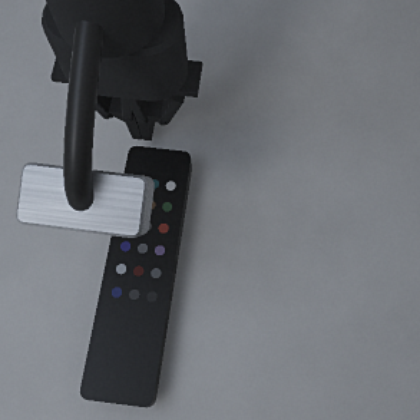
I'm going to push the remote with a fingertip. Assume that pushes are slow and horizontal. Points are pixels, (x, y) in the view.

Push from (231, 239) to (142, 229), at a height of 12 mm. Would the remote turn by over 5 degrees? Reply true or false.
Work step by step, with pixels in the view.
In the view, it goes mostly left.
The center of mass is at (141, 268).
The push's line passes above the center of mass.
Pushing left, above the center of mass, turns it counterclockwise.
Answer: true
